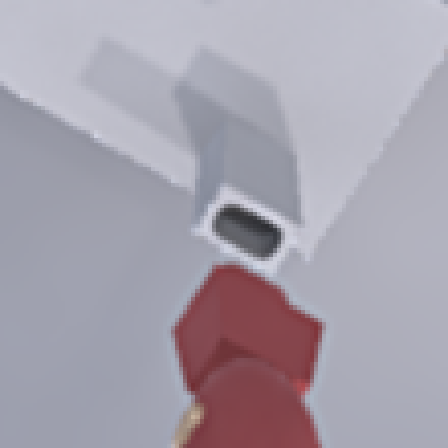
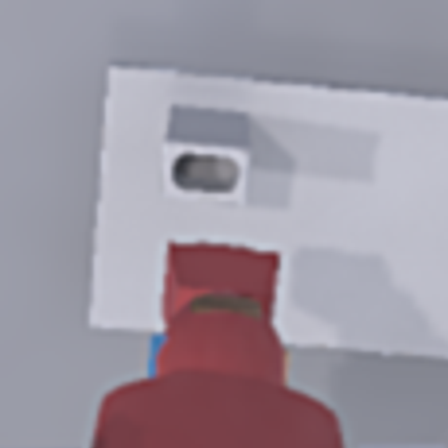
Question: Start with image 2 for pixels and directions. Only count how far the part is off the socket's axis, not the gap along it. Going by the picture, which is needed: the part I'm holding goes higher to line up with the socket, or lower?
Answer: higher
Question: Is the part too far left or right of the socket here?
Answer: right
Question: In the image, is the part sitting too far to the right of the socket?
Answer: Yes
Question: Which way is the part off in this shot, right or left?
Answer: It's off to the right.
